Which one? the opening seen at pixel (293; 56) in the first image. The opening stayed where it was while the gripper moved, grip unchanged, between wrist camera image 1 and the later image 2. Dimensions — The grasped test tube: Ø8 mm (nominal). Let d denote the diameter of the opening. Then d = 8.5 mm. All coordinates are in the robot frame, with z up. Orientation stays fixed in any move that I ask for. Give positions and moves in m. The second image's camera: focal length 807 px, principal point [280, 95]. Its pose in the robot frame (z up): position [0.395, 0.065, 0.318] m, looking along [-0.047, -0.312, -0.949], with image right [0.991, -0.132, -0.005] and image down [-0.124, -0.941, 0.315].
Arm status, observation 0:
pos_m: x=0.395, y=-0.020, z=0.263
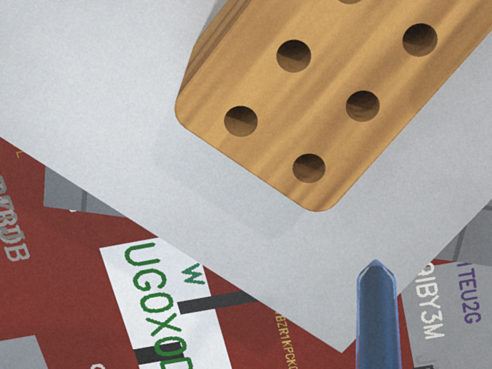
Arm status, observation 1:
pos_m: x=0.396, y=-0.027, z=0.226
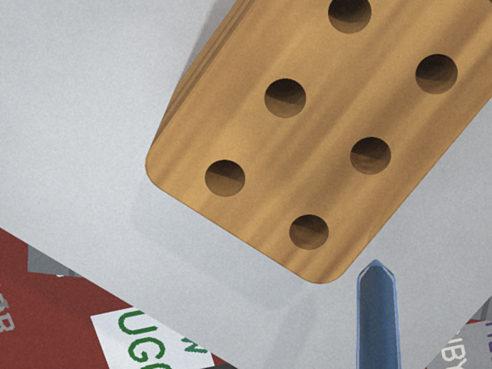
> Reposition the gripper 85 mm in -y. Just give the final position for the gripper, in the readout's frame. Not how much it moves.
x=0.396, y=-0.112, z=0.226

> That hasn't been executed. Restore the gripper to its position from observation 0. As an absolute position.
x=0.395, y=-0.020, z=0.263
